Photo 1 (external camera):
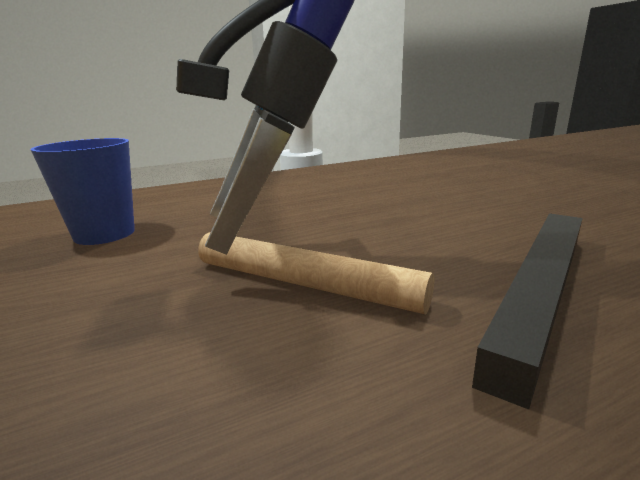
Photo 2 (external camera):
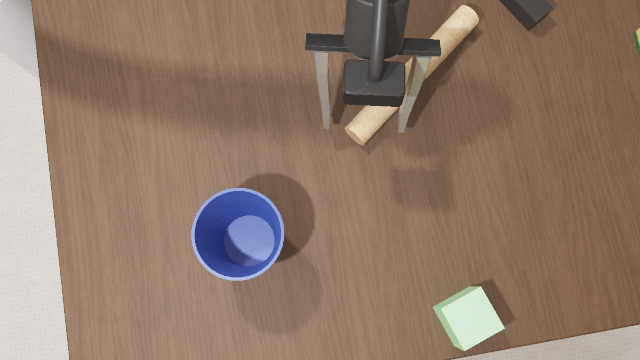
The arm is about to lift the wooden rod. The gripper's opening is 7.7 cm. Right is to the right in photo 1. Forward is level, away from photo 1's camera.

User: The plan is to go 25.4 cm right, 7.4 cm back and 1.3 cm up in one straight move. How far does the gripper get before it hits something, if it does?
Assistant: All the way
